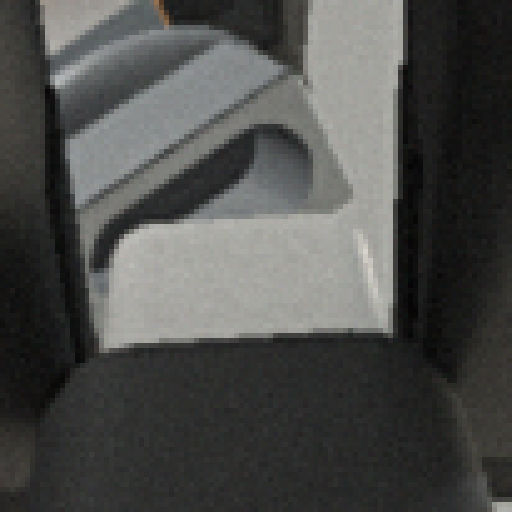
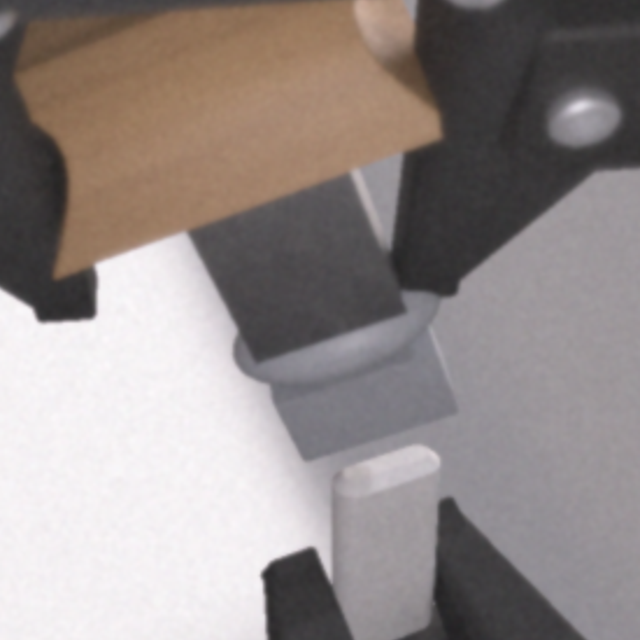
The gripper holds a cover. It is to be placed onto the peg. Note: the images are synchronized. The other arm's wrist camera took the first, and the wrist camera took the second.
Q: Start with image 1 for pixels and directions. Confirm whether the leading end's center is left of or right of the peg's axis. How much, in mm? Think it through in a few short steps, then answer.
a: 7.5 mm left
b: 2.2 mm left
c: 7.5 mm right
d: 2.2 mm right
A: Leading end at [203, 217], peg at [238, 257]
Gap along the axis ≈ 9.3 mm
Pushed straight on, it lands at [204, 259]
Its miss has a component of 34.3 px left
Scale that way ≈ 15.75 px/mm
Offset = 34.3 / 15.75 = 2.2 mm
So: b
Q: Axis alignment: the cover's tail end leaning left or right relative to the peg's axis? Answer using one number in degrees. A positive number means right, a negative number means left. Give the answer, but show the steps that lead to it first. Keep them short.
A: Leading end at [203, 217]
20 mm back along its center line: [100, 152]
If it were straight, that would be at [202, 142]
The difference has a component of 101.4 px left
At about 13.33 px/mm, that's 101.4 / 13.33 = 7.6 mm
Its tail end leans asin(7.6 / 20) = 22° that way, so its leading end points right
So: -22
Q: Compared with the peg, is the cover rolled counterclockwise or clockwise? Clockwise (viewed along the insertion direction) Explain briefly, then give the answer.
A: Across its leading end, its midline runs from [74, 303] to [329, 133]
Matched to the peg, that would run from [55, 244] to [344, 191]
So it's rolled about 24° clockwise
So: clockwise
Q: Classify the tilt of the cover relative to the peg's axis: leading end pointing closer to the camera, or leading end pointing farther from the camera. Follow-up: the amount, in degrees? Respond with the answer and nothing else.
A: 0°
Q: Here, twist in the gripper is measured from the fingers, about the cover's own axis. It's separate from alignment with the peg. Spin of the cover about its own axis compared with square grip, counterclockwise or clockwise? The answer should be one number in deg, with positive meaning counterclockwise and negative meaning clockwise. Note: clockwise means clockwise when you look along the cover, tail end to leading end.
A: 1
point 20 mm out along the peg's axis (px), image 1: [233, 174]
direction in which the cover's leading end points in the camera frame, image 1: [0.40, 0.28, -0.87]
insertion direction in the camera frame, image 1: [0.02, 0.32, -0.95]
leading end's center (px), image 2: [374, 409]
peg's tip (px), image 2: [386, 462]
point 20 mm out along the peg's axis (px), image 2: [390, 334]
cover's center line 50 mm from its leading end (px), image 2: [232, 98]
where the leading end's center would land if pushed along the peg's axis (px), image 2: [373, 467]
